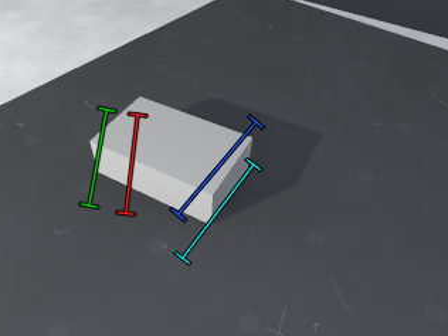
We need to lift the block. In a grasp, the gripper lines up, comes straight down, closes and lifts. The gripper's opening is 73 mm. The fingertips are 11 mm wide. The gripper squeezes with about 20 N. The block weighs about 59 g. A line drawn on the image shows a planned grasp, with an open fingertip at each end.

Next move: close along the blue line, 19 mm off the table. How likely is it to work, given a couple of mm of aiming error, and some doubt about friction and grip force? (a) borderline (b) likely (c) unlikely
b
